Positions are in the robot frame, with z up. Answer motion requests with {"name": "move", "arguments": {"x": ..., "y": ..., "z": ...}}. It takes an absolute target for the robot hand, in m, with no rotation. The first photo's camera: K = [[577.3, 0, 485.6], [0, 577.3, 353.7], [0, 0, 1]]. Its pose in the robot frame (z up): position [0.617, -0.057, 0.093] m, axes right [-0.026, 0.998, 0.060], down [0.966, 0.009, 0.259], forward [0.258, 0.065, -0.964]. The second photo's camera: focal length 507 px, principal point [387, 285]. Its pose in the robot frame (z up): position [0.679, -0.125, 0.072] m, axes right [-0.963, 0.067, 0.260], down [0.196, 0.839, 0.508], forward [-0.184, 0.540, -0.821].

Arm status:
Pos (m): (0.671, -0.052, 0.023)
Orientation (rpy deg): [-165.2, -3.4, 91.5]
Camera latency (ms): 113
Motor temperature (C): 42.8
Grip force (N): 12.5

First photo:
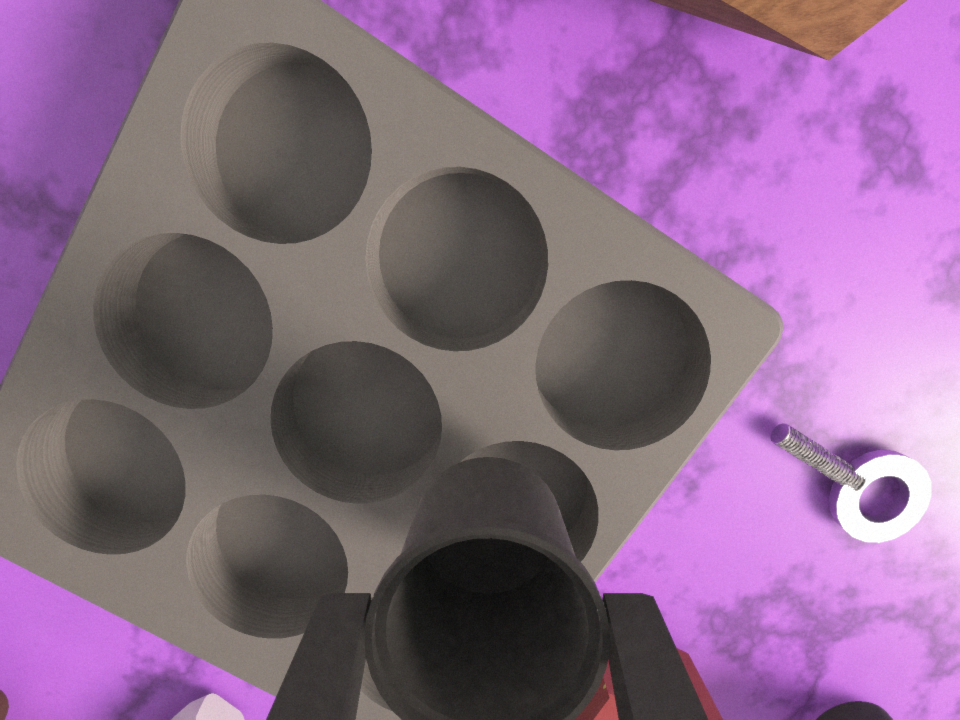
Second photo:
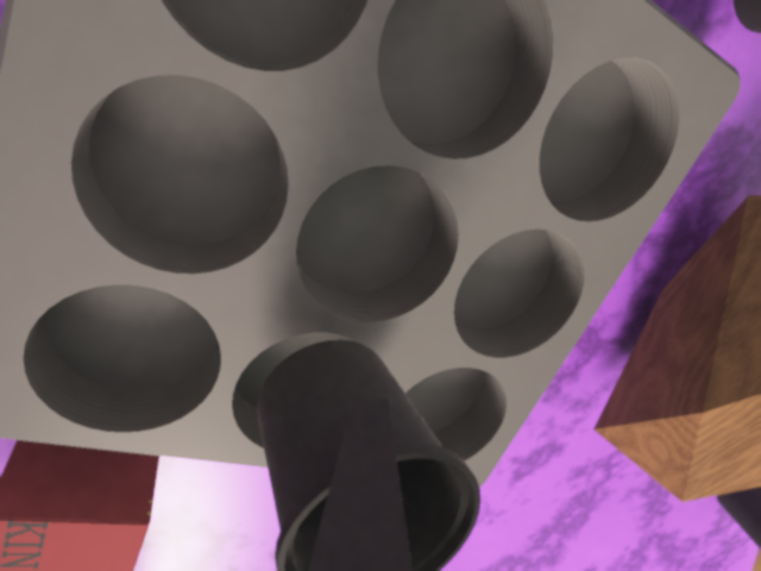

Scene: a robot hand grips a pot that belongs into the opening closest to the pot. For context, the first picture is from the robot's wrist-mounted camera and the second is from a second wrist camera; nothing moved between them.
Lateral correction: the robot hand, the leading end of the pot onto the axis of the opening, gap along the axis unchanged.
{"name": "move", "arguments": {"x": 0.674, "y": -0.046, "z": 0.023}}
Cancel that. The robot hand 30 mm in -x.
{"name": "move", "arguments": {"x": 0.641, "y": -0.052, "z": 0.023}}
